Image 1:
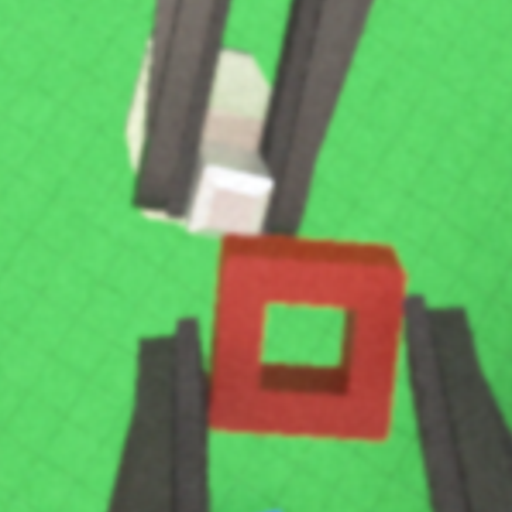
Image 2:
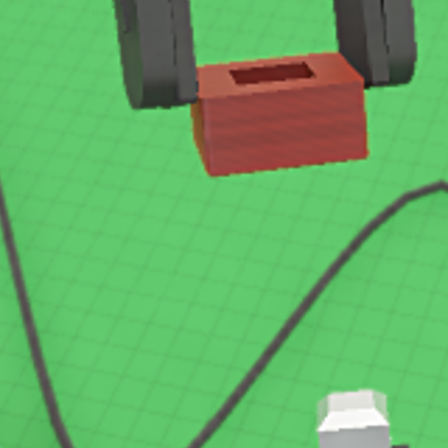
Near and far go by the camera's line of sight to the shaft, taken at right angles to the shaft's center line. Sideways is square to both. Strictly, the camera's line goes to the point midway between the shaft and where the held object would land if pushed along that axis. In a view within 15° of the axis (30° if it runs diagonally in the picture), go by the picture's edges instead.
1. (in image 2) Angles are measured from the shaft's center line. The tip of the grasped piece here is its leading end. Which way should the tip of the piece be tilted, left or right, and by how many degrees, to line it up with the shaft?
Right, 1.7 degrees
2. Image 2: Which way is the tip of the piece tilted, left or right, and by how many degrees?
Left, 1.7 degrees
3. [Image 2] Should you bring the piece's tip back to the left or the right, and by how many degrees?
The right, 1.7°
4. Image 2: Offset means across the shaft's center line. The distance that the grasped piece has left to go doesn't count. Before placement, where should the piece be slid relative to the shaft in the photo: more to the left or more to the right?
It should be slid more to the right.
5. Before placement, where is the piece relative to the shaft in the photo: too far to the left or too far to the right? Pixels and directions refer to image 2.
It's too far to the left.
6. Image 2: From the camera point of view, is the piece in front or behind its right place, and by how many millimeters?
Behind, 2.8 mm
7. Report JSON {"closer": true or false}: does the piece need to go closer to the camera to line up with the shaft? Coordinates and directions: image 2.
{"closer": true}
